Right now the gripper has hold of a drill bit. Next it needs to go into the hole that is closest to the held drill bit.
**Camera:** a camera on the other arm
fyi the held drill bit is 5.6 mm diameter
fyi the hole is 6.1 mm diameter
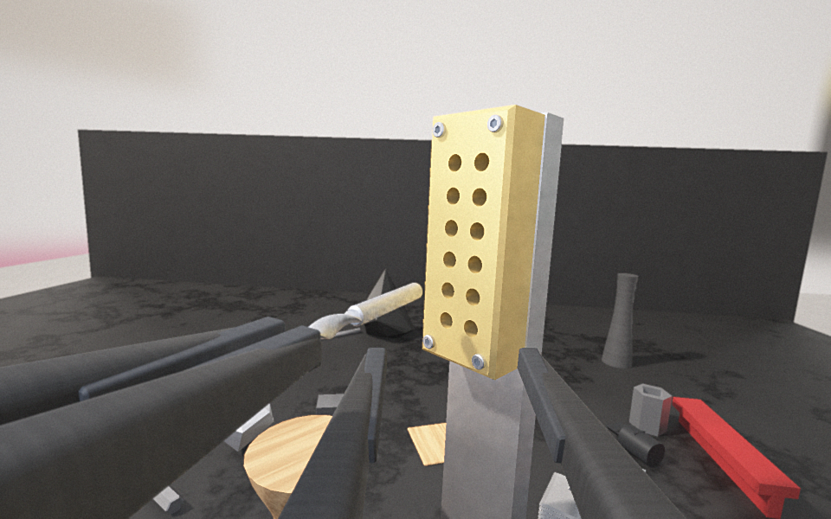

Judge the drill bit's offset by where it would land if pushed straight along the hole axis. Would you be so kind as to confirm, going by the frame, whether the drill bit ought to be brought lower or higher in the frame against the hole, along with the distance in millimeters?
Lower, 2.2 mm

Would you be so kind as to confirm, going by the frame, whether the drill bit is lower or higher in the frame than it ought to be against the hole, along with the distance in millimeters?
Higher, 2.2 mm

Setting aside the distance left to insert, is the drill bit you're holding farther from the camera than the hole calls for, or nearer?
Farther

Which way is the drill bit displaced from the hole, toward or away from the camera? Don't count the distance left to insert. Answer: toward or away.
away

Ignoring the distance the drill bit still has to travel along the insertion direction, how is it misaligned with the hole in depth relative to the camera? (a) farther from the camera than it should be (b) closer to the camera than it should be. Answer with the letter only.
a

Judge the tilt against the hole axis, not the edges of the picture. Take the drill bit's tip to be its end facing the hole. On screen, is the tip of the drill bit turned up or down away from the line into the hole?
up

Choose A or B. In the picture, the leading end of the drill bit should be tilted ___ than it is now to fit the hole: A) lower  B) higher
A

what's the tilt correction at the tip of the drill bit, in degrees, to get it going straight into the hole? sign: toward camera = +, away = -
+15°

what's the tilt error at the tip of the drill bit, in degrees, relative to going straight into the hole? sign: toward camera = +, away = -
-15°
